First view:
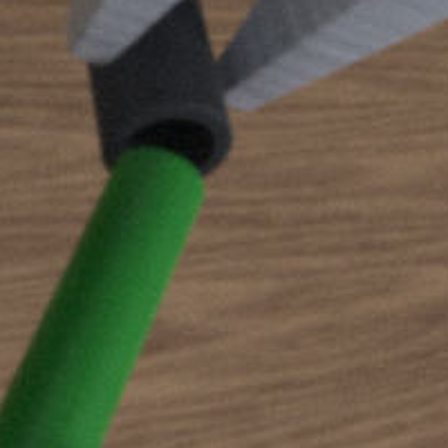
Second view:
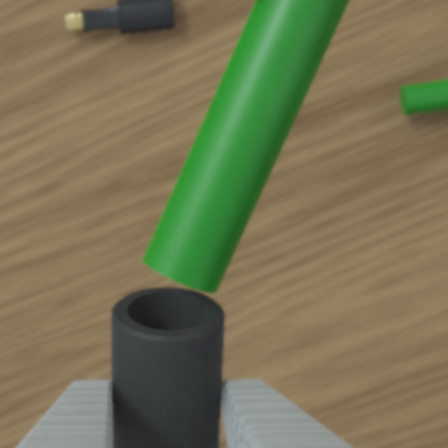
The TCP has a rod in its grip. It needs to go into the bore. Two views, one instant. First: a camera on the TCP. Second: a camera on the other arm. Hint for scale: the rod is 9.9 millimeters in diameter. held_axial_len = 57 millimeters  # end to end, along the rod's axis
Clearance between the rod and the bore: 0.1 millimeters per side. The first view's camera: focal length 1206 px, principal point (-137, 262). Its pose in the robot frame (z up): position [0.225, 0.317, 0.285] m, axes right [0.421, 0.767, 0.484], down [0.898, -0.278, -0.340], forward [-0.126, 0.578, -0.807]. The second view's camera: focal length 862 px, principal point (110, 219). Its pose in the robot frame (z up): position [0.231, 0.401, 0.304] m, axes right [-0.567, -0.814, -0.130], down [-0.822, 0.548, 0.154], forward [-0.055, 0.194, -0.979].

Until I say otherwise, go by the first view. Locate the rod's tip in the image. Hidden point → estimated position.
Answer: (158, 182)
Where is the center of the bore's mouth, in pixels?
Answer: (167, 150)
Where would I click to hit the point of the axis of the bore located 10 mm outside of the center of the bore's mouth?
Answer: (181, 222)
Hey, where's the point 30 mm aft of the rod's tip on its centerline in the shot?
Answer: (58, 405)
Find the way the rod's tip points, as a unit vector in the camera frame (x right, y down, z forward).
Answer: [0.44, -0.73, 0.53]
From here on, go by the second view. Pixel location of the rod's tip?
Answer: (179, 274)
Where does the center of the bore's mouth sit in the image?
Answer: (167, 310)
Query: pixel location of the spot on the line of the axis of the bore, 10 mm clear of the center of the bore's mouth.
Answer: (169, 235)
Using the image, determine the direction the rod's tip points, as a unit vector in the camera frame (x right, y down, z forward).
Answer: [-0.39, 0.91, 0.16]
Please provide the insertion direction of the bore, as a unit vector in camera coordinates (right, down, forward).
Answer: [0.01, 0.93, 0.37]
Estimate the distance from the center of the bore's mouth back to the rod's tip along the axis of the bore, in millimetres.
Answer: 4.5 mm
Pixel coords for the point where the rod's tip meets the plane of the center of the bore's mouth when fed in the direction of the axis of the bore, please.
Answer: (179, 307)
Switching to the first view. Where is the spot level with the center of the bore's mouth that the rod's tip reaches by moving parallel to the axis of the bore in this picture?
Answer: (152, 151)
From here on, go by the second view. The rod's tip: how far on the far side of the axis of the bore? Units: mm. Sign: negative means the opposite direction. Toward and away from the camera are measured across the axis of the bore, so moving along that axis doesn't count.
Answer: 0.8
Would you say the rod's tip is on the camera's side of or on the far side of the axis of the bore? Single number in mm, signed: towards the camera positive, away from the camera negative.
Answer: -0.8
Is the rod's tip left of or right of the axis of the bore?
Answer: right
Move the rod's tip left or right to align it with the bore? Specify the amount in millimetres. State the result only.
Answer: left, 1.4 mm
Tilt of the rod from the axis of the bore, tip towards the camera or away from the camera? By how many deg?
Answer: towards, 13°
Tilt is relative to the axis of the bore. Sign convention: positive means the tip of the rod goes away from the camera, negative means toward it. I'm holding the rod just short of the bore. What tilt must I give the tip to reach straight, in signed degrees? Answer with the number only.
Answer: 13
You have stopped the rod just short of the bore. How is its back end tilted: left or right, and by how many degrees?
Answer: Right, 22°
